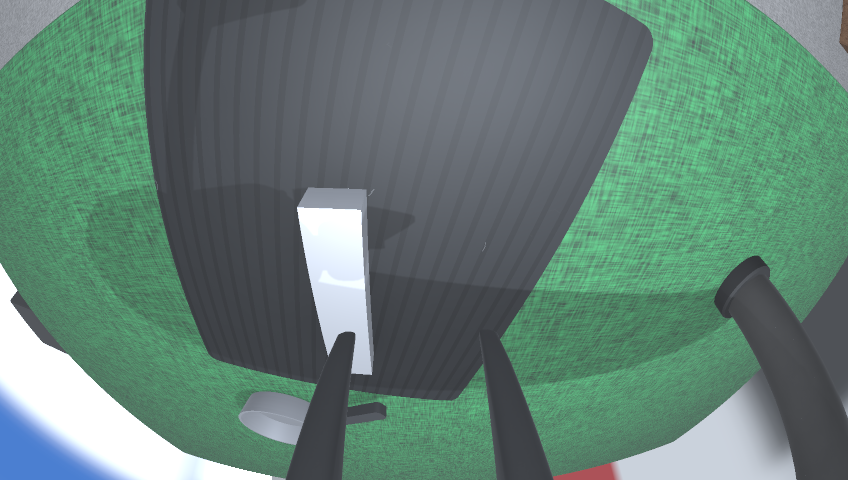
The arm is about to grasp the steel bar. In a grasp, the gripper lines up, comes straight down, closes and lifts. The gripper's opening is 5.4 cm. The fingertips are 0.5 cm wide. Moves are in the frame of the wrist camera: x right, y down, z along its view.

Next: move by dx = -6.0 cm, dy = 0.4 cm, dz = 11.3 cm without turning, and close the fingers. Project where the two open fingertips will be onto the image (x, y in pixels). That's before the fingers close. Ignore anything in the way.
[311, 297] and [377, 297]

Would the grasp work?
Yes
